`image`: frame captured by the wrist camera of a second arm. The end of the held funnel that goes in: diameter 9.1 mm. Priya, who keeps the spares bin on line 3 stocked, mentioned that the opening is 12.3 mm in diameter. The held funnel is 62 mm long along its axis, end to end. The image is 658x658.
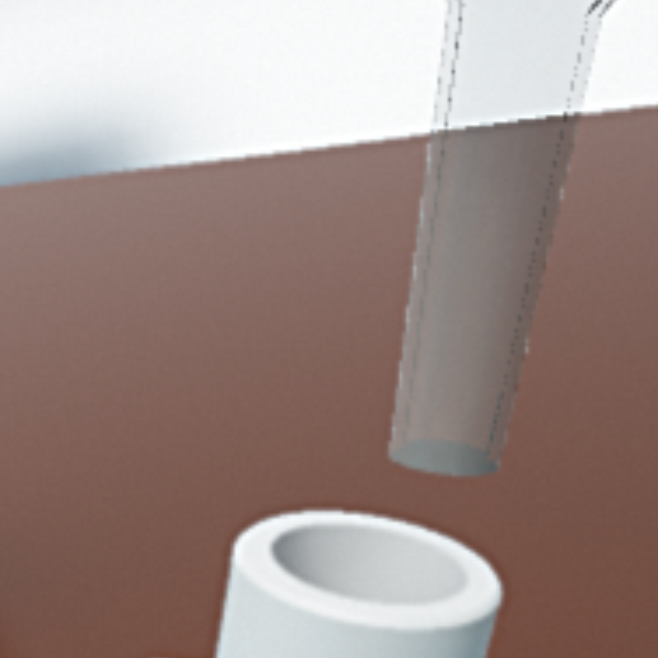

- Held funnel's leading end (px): (443, 461)
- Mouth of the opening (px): (368, 562)
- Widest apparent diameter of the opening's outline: 201 px
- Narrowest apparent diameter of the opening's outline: 76 px
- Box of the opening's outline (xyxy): [269, 523, 468, 605]
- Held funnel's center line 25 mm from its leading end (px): (515, 57)
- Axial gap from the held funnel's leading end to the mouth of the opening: 0.3 cm
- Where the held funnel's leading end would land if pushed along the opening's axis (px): (434, 498)
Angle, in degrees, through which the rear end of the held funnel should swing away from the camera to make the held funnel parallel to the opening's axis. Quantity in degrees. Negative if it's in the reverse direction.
-6
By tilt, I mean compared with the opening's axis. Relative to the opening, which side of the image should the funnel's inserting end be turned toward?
Left
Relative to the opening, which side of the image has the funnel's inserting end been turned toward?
Right
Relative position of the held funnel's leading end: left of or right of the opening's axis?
Right
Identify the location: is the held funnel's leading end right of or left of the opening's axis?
Right
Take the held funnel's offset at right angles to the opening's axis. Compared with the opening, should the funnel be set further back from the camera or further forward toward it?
Further forward
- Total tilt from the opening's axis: 6 degrees
